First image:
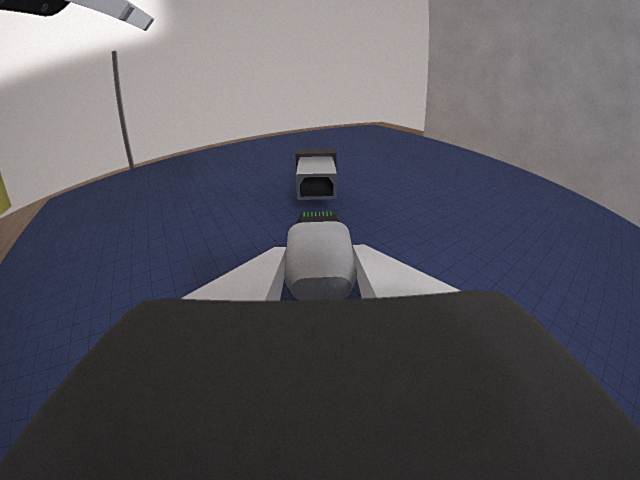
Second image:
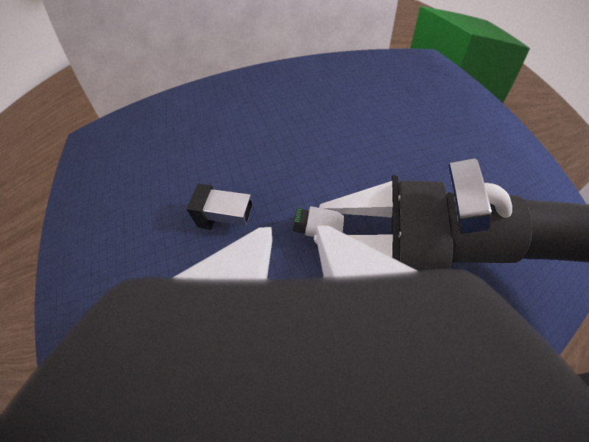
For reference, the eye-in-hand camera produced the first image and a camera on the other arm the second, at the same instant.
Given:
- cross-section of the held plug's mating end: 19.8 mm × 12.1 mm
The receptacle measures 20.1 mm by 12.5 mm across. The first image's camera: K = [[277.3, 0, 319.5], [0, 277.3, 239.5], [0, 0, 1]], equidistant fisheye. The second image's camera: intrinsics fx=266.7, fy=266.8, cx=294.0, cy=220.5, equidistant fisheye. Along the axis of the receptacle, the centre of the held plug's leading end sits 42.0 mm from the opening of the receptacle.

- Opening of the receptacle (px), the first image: (316, 186)
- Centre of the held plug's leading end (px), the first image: (317, 222)
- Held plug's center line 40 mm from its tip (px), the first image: (321, 286)
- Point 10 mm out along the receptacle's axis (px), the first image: (316, 193)
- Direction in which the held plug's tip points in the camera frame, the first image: [-0.04, -0.61, 0.79]
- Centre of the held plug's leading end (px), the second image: (295, 218)
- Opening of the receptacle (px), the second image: (248, 210)
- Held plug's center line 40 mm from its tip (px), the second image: (340, 226)
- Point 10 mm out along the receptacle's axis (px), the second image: (259, 212)
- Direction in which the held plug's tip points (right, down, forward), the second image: [-0.98, -0.19, 0.02]
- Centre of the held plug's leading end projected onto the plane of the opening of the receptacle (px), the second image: (248, 211)
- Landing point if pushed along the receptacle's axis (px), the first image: (316, 188)
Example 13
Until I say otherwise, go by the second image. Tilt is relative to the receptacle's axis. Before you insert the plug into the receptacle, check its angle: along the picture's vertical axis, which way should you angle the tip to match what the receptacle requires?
Down
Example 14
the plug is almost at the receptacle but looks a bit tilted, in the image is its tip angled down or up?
its tip is angled up.
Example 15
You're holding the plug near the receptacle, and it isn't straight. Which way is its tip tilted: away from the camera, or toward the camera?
toward
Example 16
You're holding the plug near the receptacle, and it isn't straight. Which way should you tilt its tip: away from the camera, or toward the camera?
away
